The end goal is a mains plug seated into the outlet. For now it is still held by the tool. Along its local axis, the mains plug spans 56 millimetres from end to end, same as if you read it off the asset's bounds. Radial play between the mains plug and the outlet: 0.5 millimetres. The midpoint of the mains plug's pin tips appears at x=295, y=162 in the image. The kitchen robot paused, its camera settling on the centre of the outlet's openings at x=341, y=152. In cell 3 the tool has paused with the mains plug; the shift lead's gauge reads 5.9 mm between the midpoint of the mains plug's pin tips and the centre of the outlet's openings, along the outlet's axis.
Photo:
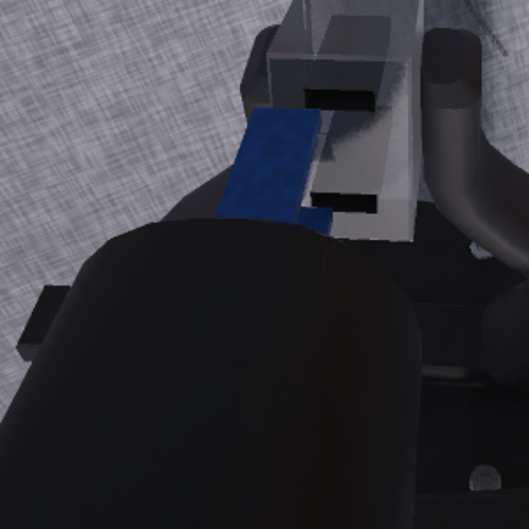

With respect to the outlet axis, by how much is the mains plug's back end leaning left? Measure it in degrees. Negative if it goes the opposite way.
-2.6

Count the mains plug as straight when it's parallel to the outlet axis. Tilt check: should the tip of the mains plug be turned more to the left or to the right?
right

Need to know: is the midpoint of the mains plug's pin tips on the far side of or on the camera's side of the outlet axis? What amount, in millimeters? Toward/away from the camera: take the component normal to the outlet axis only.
camera's side, 1.8 mm

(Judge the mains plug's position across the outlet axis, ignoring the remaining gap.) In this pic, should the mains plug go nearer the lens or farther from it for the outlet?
Farther

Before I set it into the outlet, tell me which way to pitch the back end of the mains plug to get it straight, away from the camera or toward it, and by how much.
Toward the camera by 8.1°

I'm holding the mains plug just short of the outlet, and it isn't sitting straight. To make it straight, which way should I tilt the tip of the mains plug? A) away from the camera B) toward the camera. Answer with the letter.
A
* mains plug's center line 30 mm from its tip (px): x=203, y=505
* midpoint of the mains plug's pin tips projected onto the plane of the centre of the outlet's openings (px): x=307, y=127
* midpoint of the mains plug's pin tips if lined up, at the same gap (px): x=332, y=188
